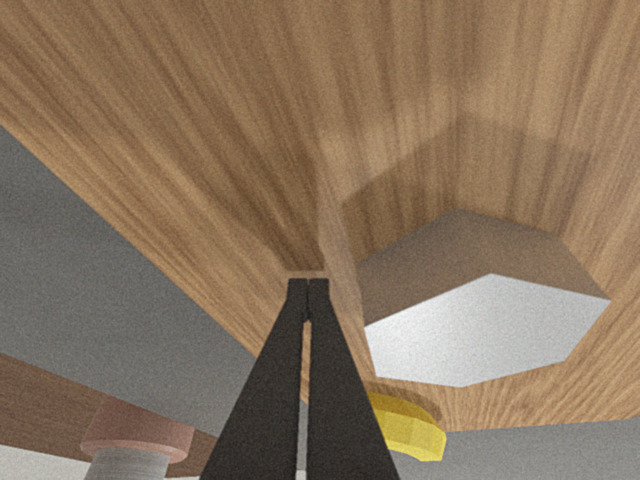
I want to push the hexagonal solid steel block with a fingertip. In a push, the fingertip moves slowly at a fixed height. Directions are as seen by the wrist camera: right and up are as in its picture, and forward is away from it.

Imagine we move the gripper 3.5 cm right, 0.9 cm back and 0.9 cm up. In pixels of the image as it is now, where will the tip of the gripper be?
(407, 262)

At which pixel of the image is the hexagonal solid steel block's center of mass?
(458, 311)

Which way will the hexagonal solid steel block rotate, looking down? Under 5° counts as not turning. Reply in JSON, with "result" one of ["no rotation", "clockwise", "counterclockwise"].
{"result": "clockwise"}

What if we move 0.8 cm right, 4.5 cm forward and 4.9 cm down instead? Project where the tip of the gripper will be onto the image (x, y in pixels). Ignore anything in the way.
(326, 363)
